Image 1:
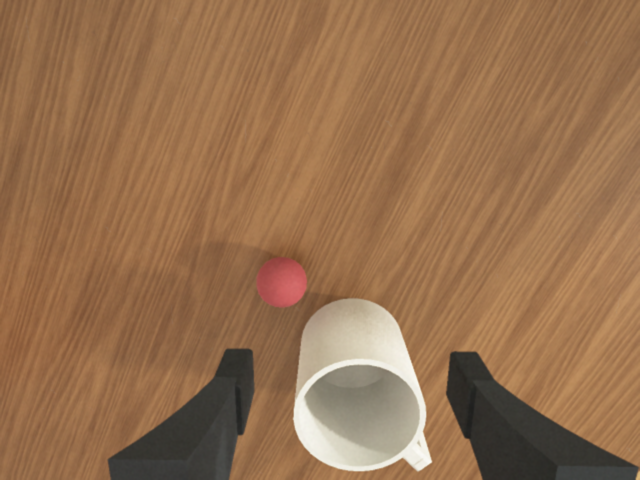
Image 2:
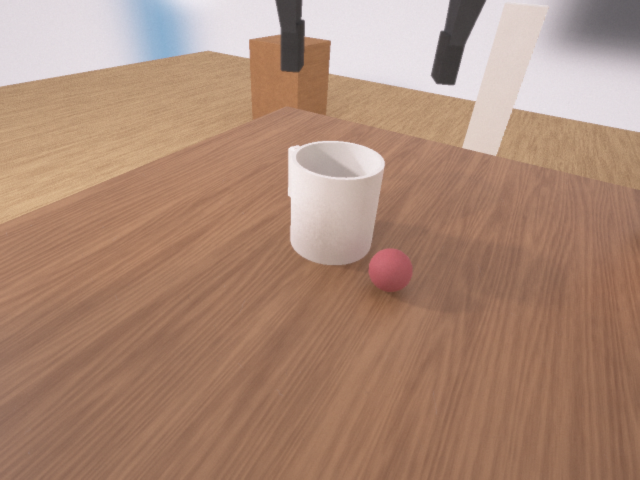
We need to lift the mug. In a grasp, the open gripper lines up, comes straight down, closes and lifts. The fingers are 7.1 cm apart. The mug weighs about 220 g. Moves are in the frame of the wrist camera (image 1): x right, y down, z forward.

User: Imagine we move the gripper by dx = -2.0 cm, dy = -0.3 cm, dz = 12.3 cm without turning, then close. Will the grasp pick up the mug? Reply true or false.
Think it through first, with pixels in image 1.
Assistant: Open fingertips: (251, 309) and (361, 310)
Their height above the table: 5.7 cm
Way in: clear.
Between the pads: nothing. They close 0.8 cm to the side of it.
Answer: false

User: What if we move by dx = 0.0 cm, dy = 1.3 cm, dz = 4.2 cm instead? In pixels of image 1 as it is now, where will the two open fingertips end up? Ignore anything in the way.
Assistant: (267, 371) and (421, 373)
